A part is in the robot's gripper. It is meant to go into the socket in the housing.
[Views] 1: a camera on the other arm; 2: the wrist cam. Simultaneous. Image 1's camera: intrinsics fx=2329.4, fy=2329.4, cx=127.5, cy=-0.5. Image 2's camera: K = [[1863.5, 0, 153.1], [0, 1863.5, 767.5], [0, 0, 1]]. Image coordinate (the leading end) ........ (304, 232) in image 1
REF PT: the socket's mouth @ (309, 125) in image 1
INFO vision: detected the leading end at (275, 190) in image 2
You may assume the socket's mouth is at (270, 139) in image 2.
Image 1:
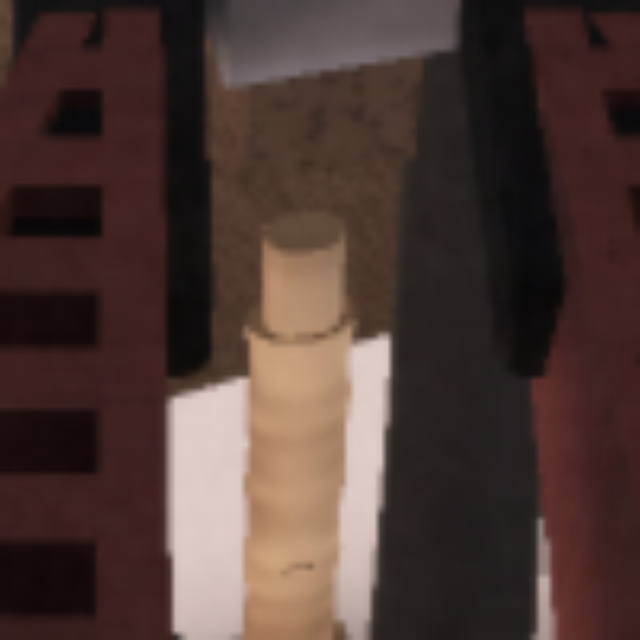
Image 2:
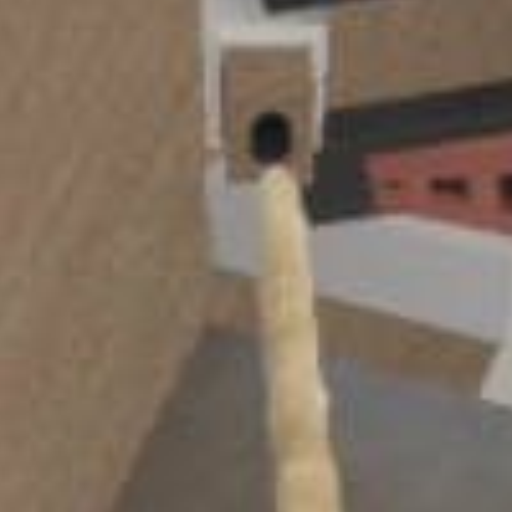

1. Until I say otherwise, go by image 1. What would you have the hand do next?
It's lined up and straight, so push it straight in.

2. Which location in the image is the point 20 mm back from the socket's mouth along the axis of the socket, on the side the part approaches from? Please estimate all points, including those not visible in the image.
(300, 342)

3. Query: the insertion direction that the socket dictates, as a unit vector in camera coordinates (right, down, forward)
[-0.02, -0.74, -0.67]

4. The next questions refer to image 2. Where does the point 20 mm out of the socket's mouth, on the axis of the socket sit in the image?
(281, 252)

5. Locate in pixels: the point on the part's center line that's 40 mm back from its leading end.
(300, 456)

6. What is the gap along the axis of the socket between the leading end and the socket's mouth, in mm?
9 mm

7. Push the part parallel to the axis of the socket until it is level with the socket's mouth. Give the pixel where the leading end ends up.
(270, 139)

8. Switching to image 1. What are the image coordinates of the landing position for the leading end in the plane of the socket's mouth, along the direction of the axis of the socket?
(309, 125)

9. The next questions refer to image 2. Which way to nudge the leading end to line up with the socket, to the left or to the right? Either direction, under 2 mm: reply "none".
none
